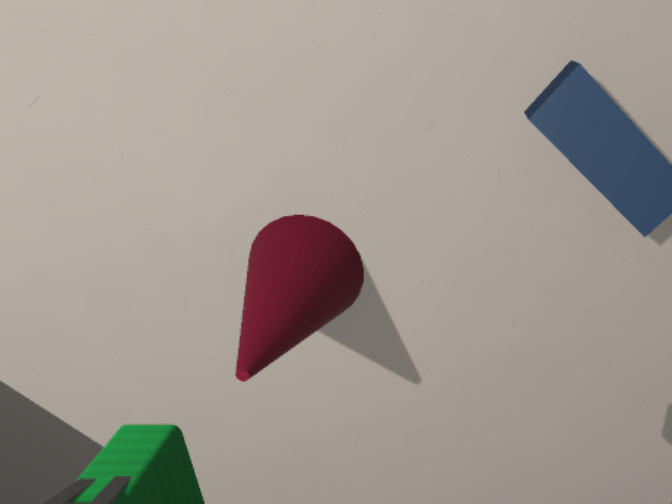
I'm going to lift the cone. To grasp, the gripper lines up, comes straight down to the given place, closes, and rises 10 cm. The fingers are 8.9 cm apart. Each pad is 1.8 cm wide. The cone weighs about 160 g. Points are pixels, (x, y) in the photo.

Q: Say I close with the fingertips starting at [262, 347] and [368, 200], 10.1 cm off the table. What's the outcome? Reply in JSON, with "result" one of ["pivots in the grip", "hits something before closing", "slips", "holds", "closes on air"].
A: {"result": "hits something before closing"}
